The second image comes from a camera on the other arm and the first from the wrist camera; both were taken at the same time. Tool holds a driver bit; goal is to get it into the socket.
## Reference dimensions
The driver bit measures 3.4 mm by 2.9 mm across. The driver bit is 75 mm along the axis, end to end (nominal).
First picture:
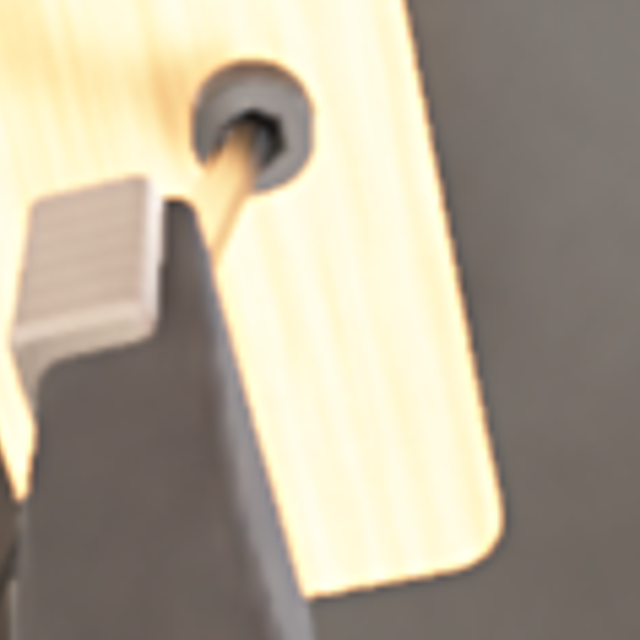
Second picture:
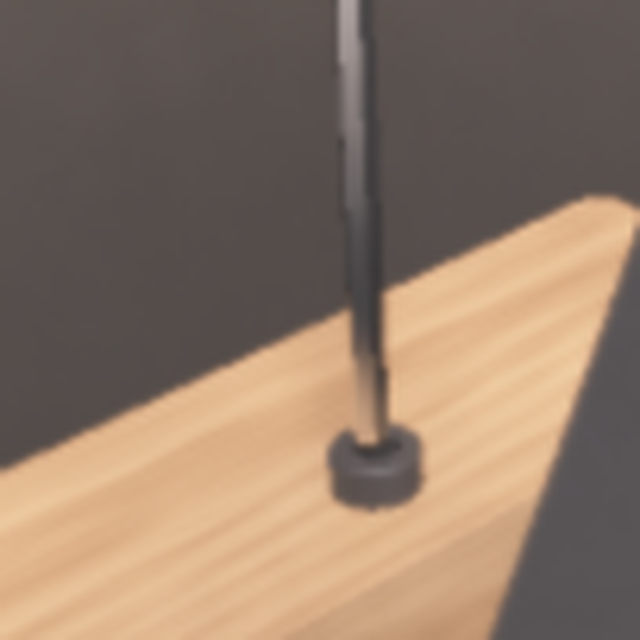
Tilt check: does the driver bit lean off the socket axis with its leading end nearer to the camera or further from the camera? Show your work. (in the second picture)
If it were straight, the driver bit would be seen about 56° from end-on
It's seen about 65° from end-on
Its back end leans 65 - 56 = 9° further from the camera, so its leading end points nearer to the camera
Final answer: Nearer

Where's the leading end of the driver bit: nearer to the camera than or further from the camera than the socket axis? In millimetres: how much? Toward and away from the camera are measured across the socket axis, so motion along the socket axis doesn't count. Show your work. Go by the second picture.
The second picture: leading end at (371, 438), socket at (375, 444)
The first picture: leading end at (244, 142), socket at (253, 139)
Let g be the gap along the axis, d the offset away from the second picture's camera, and s the offset to the right in the second picture
s ≈ -0.3 mm
In the second picture it looks 0.6 mm out along the axis: 0.83 g + 0.56 d = 0.6
In the first picture it looks -0.6 mm across the axis (right is positive): -0.88 d + 0.48 s = -0.6
Solving: g = 0.4 mm, d = 0.5 mm
Final answer: 0.5 mm further
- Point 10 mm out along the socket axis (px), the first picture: (255, 198)
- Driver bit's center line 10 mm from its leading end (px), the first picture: (222, 189)
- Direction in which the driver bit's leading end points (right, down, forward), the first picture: [0.13, -0.33, 0.93]
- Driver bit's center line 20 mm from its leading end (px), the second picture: (362, 220)
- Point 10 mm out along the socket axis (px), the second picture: (370, 346)
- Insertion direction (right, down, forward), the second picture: [-0.06, 0.89, 0.45]
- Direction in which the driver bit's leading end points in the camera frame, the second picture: [-0.03, 0.95, 0.30]
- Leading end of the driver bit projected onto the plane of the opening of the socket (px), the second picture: (371, 441)
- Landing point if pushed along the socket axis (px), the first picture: (244, 140)
